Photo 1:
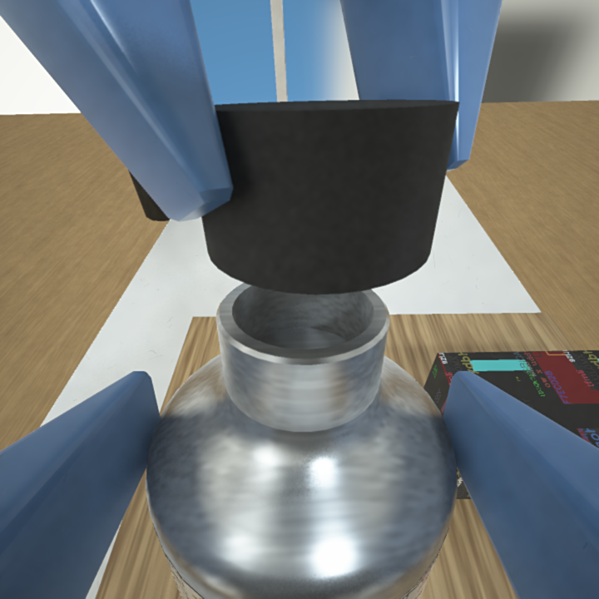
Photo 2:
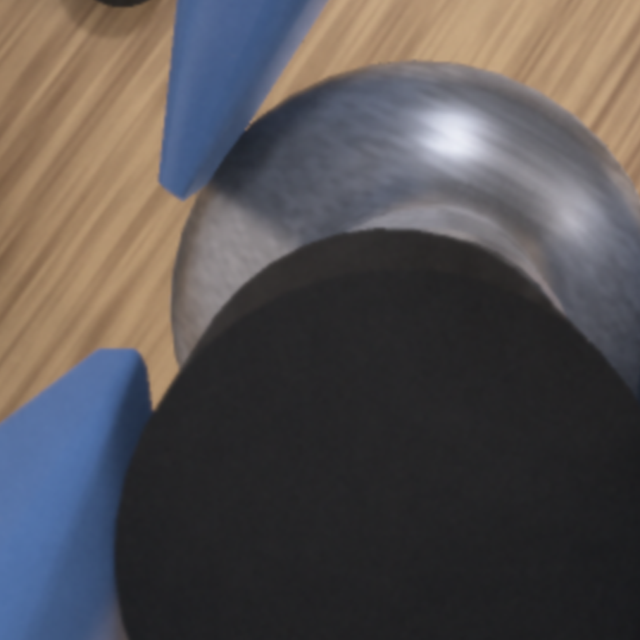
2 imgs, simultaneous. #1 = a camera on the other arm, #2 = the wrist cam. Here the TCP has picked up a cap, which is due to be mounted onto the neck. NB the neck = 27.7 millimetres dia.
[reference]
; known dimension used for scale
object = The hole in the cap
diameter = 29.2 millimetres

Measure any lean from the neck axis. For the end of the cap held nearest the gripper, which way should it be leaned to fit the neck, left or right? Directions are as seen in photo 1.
right
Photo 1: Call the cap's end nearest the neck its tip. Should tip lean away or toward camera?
toward
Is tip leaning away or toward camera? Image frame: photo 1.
away
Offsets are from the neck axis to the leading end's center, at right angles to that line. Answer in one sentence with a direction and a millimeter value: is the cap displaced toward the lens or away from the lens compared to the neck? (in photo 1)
It is displaced 2.9 mm away from the lens.
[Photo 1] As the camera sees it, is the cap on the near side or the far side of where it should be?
the far side
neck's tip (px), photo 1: (302, 304)
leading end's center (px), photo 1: (317, 240)
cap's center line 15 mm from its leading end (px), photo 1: (317, 133)
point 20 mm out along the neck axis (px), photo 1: (304, 176)
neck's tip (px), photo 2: (426, 383)
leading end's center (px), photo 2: (387, 438)
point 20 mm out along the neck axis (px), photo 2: (437, 475)
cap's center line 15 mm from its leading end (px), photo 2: (396, 523)
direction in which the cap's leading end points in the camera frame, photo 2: [-0.04, -0.01, 1.00]
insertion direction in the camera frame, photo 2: [0.00, -0.02, 1.00]
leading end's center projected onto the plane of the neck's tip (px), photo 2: (388, 396)
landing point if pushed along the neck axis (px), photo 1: (315, 296)
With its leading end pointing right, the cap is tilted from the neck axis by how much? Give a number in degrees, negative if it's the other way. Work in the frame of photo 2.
-2
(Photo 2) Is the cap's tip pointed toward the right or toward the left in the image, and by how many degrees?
Toward the left, 2°
